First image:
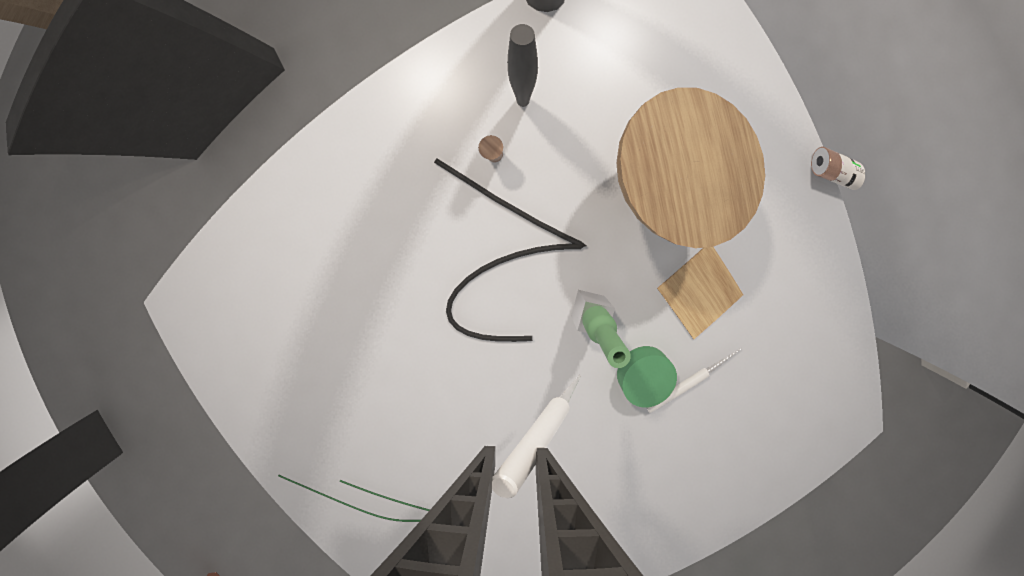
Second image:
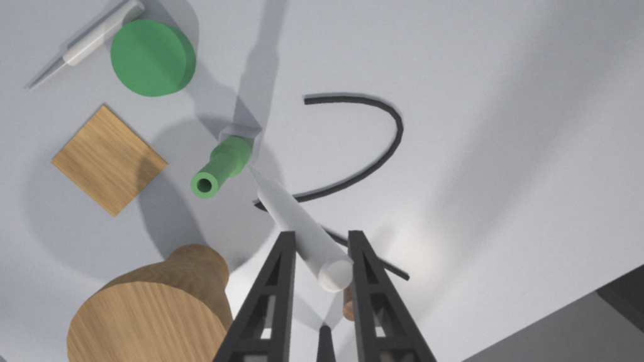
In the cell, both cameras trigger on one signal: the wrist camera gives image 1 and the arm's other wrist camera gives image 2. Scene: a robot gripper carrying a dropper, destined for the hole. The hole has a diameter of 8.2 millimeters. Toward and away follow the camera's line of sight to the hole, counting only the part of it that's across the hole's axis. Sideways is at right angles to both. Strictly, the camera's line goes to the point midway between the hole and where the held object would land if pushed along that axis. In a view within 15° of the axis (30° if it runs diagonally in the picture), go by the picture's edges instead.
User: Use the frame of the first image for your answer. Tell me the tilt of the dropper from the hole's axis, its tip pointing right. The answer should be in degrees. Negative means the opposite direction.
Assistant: 17
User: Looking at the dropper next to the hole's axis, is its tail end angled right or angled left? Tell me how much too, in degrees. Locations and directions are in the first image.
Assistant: left, 17°
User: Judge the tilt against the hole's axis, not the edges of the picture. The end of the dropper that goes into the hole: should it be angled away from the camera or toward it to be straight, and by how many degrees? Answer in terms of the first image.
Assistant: Toward the camera, 12°
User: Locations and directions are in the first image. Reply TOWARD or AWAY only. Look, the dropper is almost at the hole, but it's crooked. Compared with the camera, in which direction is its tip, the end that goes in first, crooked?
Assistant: AWAY
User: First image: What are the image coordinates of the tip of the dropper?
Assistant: (579, 375)
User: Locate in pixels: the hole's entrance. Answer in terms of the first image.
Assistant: (619, 357)
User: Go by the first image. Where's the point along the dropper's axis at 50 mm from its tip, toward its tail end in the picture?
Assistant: (557, 409)
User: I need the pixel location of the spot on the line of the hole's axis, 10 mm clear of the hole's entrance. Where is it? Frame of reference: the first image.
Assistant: (622, 363)
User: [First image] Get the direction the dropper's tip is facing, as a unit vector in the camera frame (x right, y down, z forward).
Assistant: [0.38, -0.15, 0.91]
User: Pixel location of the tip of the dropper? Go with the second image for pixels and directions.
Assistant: (247, 164)
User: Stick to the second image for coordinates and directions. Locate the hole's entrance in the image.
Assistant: (204, 185)
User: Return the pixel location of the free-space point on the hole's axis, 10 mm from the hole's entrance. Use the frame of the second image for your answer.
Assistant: (199, 191)
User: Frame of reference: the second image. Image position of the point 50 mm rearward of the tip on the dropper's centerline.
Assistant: (271, 193)
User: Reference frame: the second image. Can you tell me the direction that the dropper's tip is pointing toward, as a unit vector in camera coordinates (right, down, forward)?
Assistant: [-0.37, -0.28, 0.89]
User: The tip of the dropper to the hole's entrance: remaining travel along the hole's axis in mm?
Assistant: 2 mm
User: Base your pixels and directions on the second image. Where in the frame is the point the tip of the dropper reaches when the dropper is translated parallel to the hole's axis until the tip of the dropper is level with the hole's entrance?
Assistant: (248, 163)
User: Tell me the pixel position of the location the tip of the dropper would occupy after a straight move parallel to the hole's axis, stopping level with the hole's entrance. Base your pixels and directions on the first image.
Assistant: (579, 374)
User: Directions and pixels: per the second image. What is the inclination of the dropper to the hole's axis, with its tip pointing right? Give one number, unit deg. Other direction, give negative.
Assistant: -21
